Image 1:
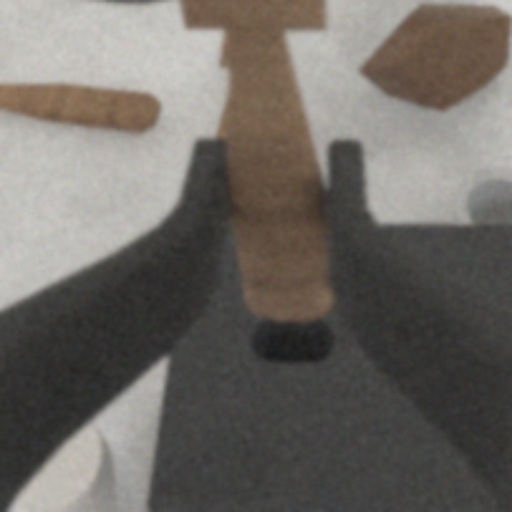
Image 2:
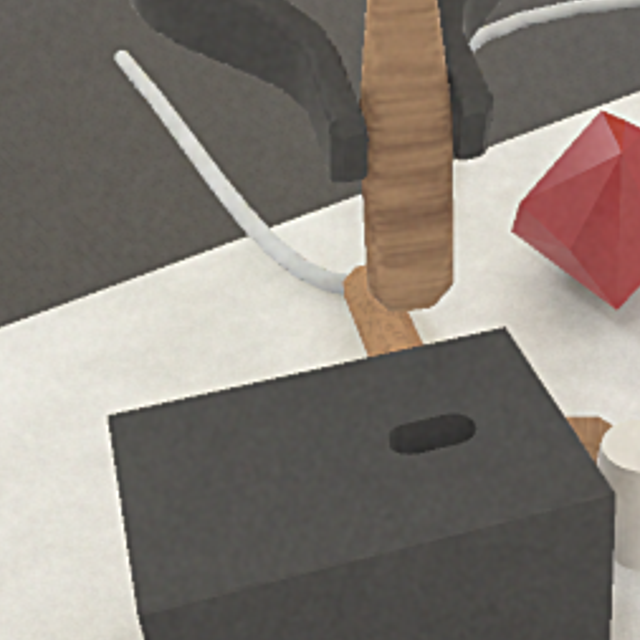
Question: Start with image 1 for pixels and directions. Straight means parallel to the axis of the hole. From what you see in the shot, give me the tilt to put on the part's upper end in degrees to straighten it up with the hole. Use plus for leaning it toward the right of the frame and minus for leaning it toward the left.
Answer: 2°
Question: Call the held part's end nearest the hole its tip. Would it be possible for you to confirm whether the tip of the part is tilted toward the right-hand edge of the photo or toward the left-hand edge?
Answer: It is tilted toward the right-hand edge.
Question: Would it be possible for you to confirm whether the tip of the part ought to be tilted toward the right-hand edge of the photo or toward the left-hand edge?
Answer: It ought to be tilted toward the left-hand edge.
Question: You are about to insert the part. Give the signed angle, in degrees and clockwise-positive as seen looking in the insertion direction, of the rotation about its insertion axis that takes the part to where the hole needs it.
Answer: -3°
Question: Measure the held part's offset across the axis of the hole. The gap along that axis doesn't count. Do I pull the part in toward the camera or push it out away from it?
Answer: Push it out away from the camera, 6.3 mm.
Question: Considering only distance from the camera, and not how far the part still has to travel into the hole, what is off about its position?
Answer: It is too close to the camera
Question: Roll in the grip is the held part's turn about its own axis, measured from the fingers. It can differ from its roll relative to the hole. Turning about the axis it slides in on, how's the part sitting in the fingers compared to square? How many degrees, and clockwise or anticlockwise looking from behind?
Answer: 3 degrees clockwise
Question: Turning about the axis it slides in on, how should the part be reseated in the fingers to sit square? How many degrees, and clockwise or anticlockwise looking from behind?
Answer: 3 degrees anticlockwise
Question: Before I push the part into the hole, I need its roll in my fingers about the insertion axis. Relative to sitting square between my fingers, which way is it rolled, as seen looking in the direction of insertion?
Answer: Clockwise
